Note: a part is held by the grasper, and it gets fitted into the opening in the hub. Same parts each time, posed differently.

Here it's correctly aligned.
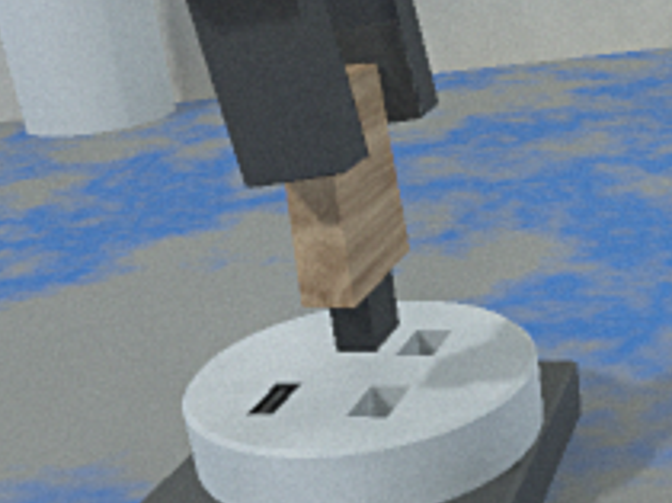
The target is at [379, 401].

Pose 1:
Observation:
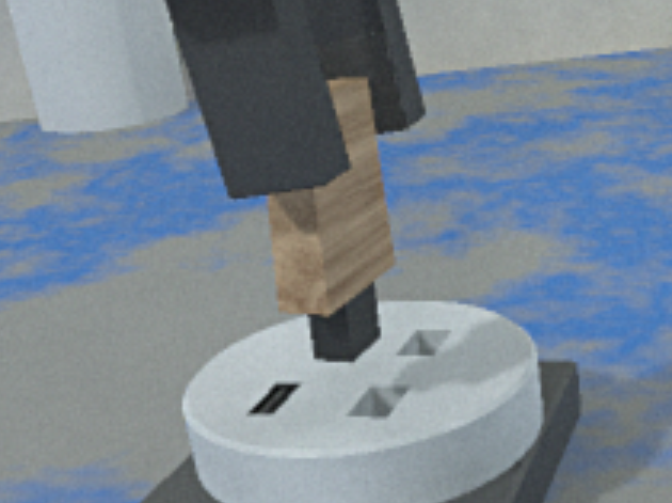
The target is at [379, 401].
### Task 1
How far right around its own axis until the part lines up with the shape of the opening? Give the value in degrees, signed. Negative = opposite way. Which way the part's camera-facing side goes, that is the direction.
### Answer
+3
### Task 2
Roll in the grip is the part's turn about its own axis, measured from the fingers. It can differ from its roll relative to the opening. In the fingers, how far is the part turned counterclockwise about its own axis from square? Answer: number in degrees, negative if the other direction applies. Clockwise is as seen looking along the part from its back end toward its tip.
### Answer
-2
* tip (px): [348, 349]

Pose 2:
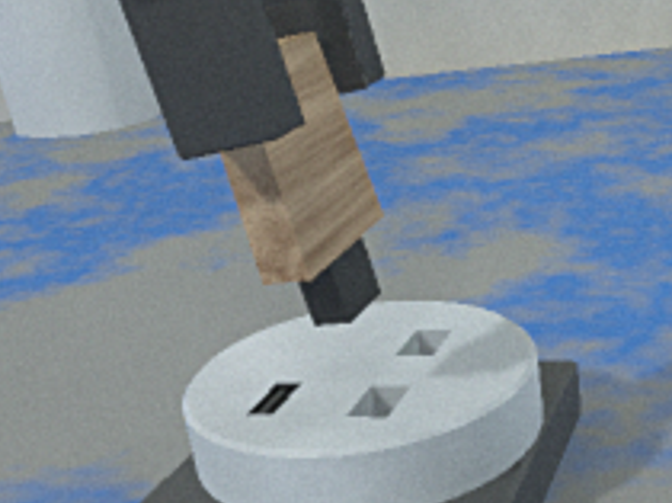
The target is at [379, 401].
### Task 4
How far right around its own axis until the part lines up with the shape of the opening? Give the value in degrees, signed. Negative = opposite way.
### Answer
+6
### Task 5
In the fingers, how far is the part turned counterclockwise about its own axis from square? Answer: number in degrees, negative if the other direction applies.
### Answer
-6
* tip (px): [348, 310]

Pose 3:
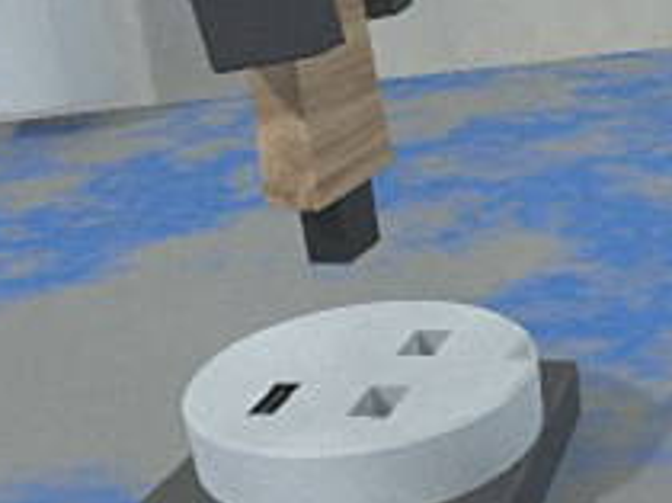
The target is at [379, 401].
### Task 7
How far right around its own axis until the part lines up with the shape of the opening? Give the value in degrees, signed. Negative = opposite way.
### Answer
+4
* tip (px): [345, 252]

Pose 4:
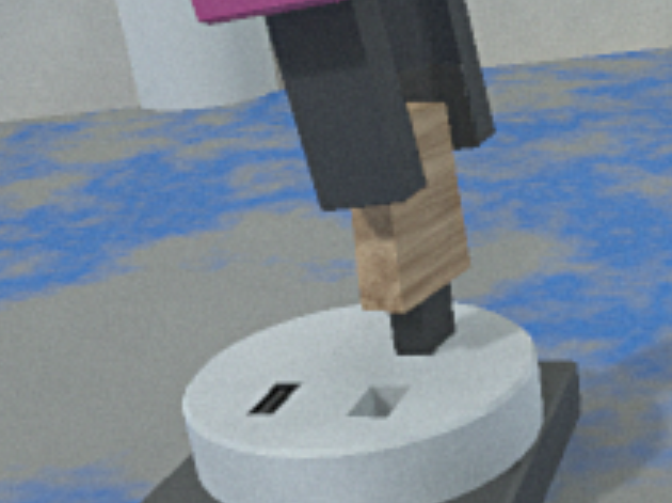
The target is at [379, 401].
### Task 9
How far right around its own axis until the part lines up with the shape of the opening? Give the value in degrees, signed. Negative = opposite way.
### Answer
+11
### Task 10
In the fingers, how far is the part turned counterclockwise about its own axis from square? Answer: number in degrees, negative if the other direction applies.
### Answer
-6
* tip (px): [426, 342]

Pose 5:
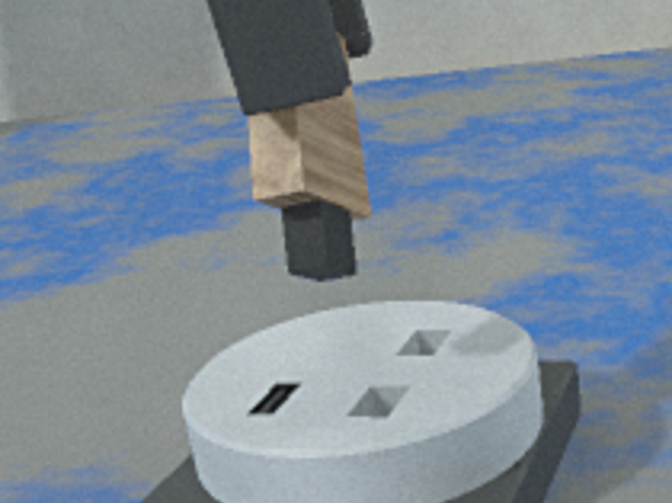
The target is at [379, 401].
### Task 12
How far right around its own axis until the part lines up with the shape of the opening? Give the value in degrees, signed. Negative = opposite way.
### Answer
-1
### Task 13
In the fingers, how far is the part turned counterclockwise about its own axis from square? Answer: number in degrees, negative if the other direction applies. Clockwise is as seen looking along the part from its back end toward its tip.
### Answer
-14
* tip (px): [323, 275]

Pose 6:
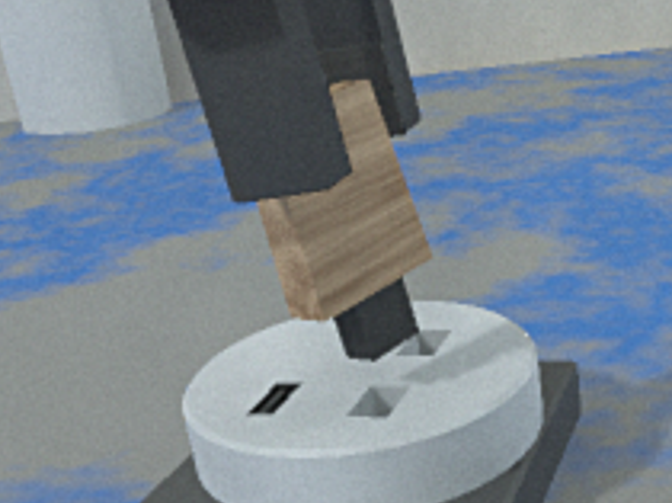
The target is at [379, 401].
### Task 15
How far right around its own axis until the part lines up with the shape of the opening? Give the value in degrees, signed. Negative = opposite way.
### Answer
+26
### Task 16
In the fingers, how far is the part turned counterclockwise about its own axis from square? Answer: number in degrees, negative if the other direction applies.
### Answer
-26
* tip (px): [384, 345]

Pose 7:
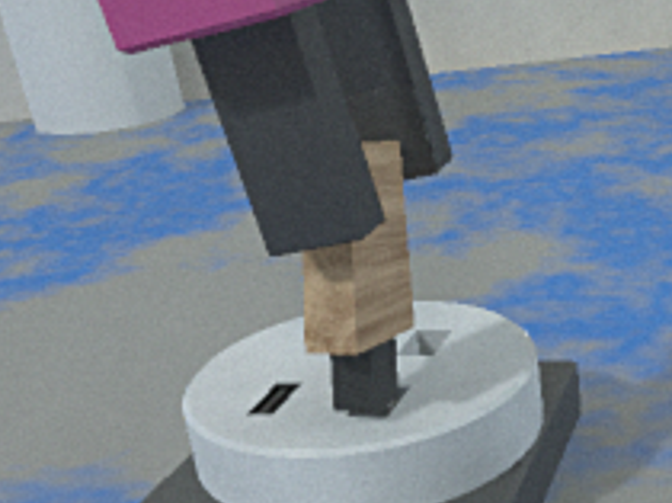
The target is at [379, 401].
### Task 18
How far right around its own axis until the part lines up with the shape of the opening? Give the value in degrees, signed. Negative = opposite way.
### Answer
0
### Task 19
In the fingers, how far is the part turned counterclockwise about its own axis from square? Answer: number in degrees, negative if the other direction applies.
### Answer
0
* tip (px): [367, 404]
